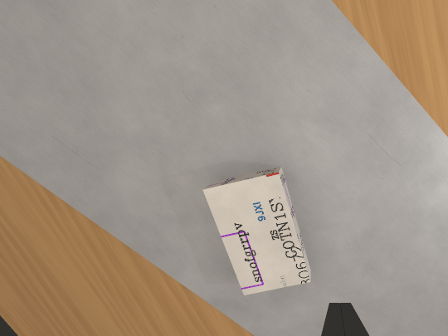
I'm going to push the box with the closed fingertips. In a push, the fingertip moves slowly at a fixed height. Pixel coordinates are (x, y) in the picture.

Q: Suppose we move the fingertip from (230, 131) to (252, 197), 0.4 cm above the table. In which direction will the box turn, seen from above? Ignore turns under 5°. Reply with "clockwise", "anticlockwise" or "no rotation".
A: no rotation
